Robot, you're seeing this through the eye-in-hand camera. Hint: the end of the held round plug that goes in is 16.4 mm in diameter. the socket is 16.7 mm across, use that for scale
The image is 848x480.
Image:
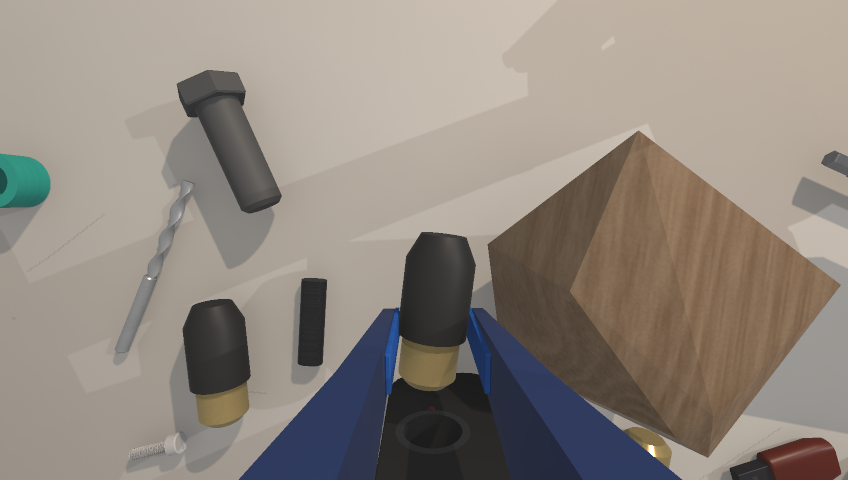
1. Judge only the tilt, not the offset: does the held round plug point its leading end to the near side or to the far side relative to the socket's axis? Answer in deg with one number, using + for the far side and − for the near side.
0
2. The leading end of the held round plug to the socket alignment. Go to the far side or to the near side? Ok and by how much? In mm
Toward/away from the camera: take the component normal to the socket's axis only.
2.0 mm to the near side
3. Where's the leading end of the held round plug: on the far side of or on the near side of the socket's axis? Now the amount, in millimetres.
2.0 mm to the far side
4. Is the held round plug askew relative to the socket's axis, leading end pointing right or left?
Left
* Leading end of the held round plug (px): (425, 381)
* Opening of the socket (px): (432, 430)
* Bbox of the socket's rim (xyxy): [403, 414, 462, 448]
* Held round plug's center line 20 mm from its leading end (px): (434, 313)
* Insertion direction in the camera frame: [0.02, 1.00, 0.09]
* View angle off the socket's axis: 59°
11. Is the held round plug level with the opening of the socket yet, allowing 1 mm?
No
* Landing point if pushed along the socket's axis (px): (426, 426)
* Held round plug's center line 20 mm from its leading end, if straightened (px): (424, 312)
